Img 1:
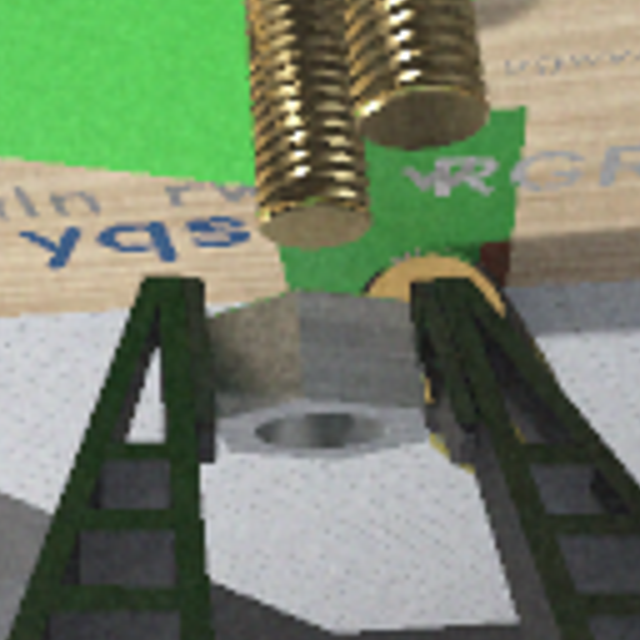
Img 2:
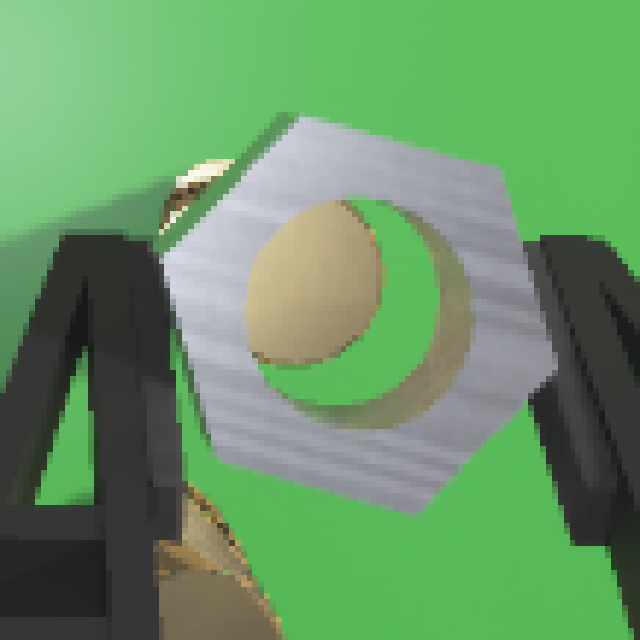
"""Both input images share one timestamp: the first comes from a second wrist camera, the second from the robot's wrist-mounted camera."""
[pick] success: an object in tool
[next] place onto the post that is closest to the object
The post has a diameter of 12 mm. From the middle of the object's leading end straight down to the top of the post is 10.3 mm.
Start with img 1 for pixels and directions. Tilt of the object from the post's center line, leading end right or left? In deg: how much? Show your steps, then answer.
Leading end at (313, 325)
10 mm back along its center line: (321, 429)
If it were straight, that would be at (321, 429)
The difference has a component of 0.1 px right
At about 10.76 px/mm, that's 0.1 / 10.76 = 0.0 mm
Its back end leans asin(0.0 / 10) = 0° that way
Final answer: 0 degrees
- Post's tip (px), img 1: (315, 228)
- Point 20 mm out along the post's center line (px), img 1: (330, 428)
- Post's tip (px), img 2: (293, 274)
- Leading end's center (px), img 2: (332, 296)
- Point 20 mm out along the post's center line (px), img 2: (340, 305)
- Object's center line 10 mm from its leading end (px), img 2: (358, 313)
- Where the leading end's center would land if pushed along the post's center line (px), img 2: (308, 281)
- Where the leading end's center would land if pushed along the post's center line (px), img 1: (306, 226)
